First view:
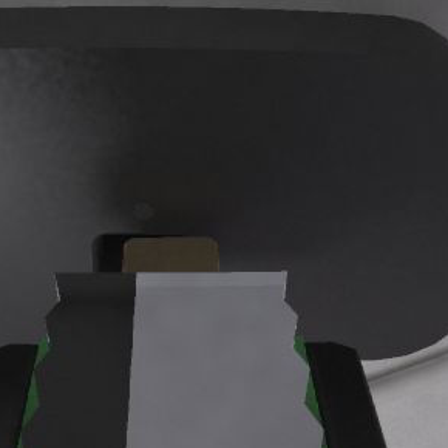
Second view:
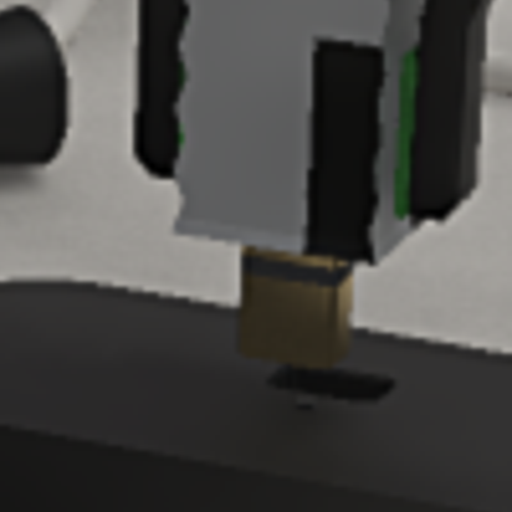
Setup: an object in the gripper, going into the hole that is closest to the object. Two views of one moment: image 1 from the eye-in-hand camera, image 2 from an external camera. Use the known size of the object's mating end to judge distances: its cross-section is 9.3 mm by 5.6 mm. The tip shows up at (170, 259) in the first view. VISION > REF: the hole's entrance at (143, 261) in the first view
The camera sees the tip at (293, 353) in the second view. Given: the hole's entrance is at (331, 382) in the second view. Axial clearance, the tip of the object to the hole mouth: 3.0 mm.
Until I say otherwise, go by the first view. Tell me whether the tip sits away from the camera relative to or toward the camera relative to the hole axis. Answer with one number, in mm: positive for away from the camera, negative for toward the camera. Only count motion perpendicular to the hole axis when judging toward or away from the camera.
-2.5

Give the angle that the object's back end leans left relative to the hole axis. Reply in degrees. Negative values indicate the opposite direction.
0

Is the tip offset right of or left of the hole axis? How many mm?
right, 2.8 mm

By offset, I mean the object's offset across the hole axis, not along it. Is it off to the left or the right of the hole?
right

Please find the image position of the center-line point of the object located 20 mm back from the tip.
(171, 402)

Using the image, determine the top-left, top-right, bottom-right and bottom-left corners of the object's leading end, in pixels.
(126, 237), (215, 237), (213, 280), (128, 280)

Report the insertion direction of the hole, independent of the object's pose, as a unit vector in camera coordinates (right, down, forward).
[0.00, -0.49, 0.87]

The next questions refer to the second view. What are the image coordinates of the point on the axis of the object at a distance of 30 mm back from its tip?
(309, 33)

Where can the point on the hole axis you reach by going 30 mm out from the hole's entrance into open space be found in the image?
(347, 63)

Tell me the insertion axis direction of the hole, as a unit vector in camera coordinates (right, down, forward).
[-0.02, 0.92, 0.38]

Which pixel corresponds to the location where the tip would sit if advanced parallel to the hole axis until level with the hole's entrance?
(291, 385)

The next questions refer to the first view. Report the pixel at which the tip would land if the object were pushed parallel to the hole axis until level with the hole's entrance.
(170, 243)
